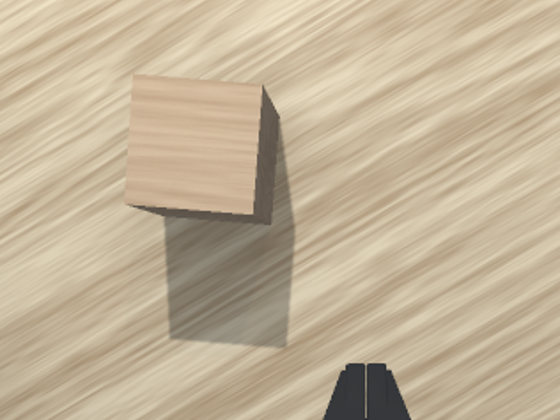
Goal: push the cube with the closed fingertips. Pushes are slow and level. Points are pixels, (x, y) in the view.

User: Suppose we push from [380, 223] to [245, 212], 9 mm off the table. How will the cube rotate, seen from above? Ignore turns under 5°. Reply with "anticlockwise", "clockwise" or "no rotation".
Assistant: clockwise
